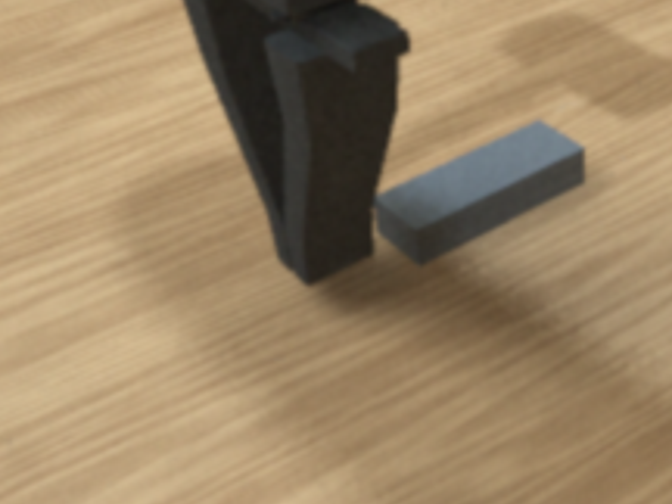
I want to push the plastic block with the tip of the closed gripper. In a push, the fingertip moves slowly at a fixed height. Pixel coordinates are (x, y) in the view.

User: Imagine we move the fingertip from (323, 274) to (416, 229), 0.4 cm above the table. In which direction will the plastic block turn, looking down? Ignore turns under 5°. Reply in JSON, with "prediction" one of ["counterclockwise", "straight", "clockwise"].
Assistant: {"prediction": "straight"}
